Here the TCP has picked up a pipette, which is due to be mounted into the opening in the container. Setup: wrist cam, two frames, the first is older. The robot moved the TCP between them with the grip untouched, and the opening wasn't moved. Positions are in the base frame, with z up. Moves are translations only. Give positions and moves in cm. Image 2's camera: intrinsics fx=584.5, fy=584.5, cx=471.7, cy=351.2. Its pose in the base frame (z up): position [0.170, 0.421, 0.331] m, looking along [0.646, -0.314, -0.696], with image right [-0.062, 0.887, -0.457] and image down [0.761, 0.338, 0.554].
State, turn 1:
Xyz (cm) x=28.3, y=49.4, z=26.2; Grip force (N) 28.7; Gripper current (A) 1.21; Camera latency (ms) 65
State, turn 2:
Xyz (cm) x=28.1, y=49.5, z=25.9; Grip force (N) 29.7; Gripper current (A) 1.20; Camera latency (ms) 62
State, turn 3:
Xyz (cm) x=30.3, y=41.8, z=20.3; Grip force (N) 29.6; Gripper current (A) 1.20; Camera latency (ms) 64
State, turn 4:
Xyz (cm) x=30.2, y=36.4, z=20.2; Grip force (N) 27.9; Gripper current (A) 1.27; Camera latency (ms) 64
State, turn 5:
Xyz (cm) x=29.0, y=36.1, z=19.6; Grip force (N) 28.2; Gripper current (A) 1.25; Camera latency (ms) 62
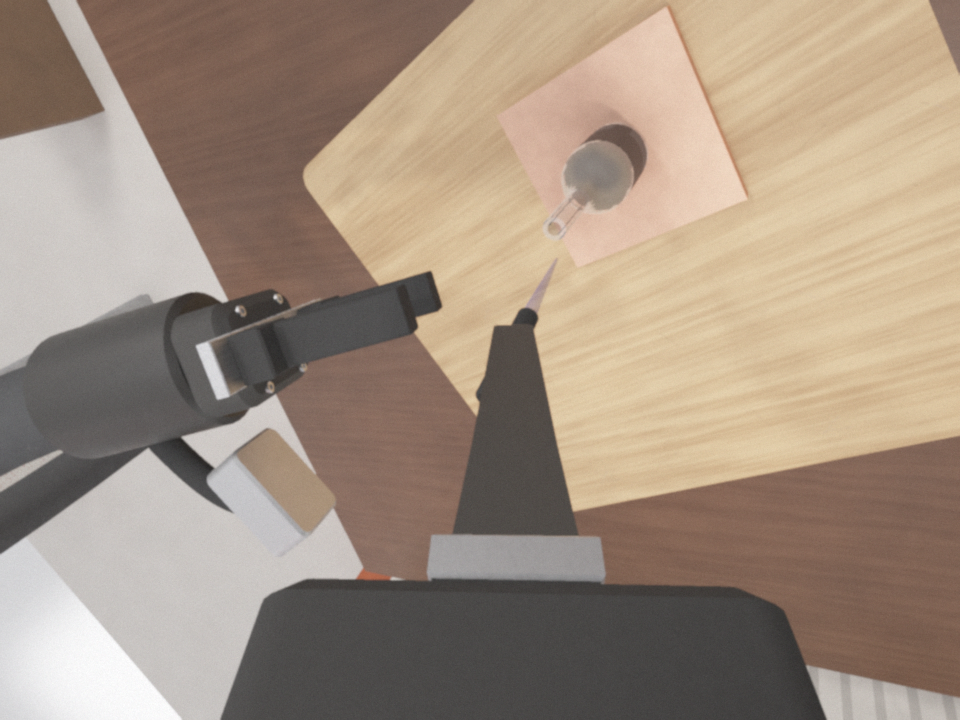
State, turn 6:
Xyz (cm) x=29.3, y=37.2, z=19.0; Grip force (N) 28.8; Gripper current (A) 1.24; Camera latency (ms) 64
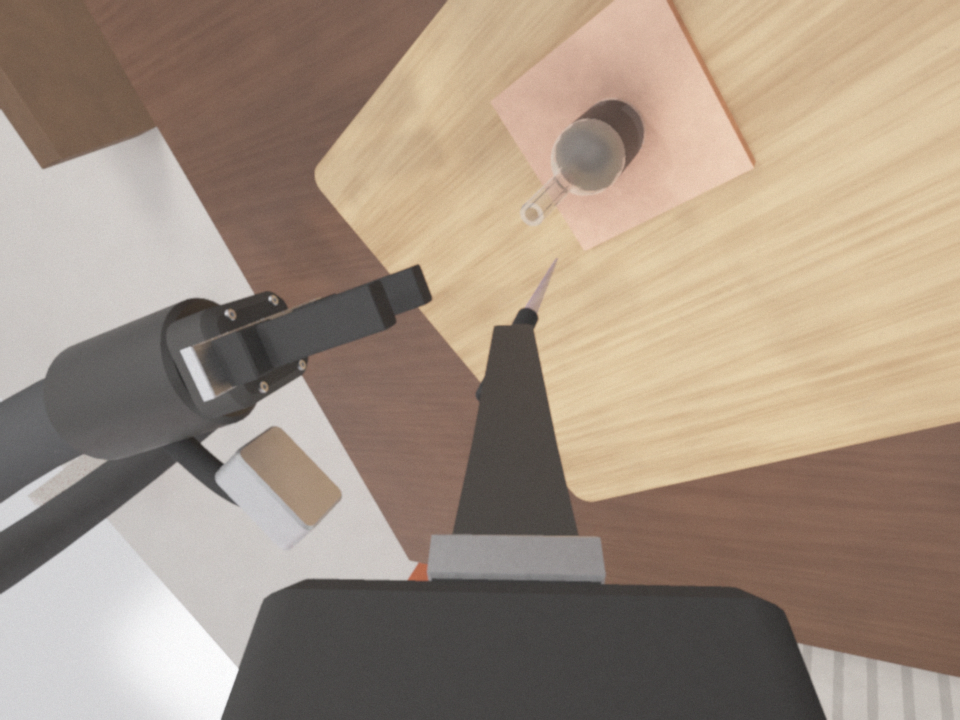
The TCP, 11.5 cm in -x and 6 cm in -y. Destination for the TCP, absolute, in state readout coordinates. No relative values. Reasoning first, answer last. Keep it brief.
Now at x=29.3, y=37.2, z=19.0
Move by x=-11.5, y=-6.0, z=0.0
x: 29.3 - 11.5 = 17.8
y: 37.2 - 6.0 = 31.2
z: 19.0 + 0.0 = 19.0
=> x=17.8, y=31.2, z=19.0
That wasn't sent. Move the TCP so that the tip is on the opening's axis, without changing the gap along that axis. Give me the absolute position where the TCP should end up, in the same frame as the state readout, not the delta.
x=28.4, y=35.5, z=19.0
